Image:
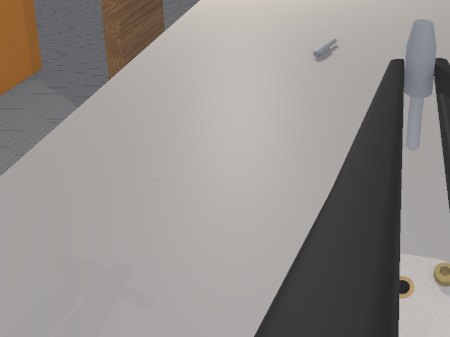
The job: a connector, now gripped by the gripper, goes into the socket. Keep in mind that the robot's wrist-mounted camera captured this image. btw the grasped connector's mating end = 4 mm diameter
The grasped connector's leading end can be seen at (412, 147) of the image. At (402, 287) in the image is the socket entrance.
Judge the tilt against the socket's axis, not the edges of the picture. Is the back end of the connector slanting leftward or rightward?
It slants rightward.
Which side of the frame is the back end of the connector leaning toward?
Right
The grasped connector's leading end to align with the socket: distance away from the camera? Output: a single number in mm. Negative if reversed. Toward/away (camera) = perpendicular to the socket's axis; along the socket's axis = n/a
-13.4
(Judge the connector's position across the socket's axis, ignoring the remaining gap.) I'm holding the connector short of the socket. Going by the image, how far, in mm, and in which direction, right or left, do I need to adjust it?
4.4 mm, left
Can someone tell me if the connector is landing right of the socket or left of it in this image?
It's landing right of it.
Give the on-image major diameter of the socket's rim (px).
15 px
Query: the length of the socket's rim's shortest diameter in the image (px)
14 px
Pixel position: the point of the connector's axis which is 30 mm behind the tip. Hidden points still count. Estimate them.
(421, 51)
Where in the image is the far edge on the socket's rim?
(402, 280)
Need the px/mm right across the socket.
3.6
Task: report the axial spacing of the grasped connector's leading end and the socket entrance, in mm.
34.3 mm
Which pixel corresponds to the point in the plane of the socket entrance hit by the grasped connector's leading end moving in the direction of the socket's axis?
(415, 247)
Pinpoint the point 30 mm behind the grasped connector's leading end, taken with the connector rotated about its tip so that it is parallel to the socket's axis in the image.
(409, 51)
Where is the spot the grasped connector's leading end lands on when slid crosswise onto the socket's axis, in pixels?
(397, 178)
